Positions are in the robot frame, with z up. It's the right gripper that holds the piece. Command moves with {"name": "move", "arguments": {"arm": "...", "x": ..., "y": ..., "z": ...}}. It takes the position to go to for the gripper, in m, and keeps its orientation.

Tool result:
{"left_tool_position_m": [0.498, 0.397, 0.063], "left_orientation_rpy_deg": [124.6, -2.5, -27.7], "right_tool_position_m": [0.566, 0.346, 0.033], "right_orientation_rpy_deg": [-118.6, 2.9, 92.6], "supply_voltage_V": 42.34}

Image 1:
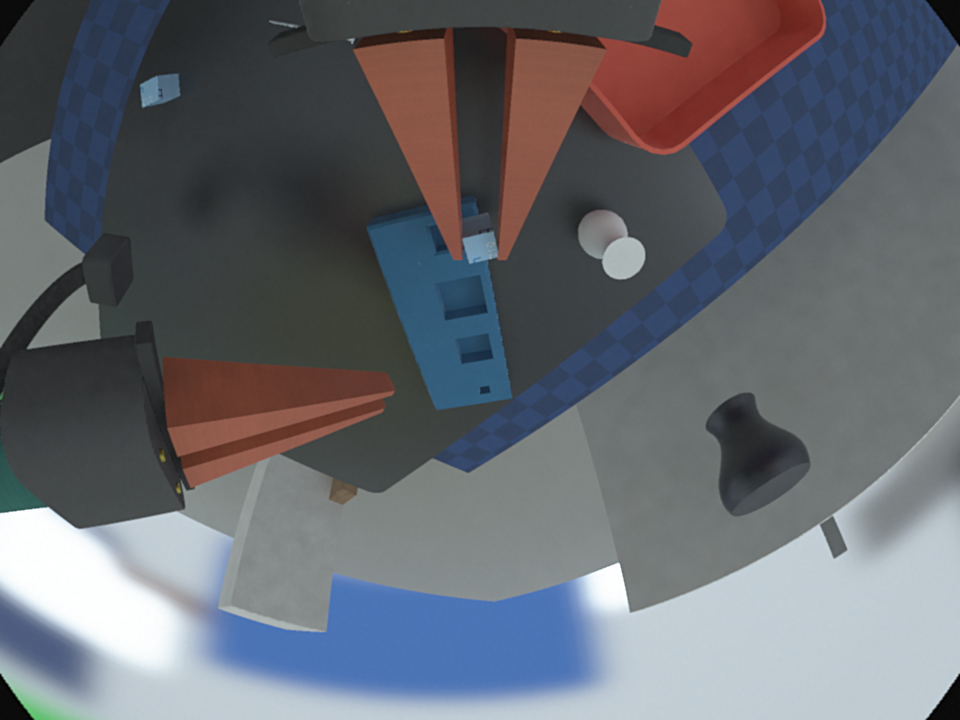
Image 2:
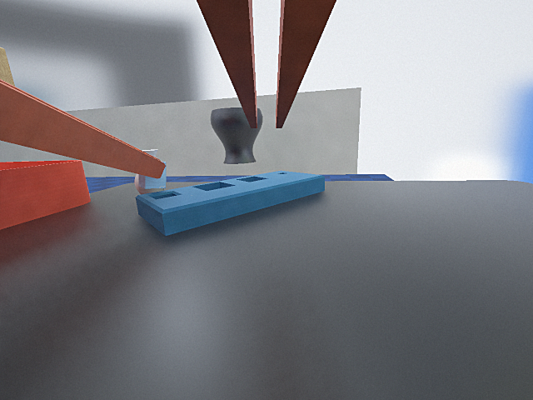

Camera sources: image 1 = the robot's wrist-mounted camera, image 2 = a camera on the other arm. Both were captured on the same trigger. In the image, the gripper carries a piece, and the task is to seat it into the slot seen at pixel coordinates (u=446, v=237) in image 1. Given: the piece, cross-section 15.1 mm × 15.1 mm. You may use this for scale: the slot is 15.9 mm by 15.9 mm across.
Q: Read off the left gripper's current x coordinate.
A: 0.498
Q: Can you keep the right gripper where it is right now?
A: {"name": "move", "arguments": {"arm": "right", "x": 0.566, "y": 0.346, "z": 0.033}}
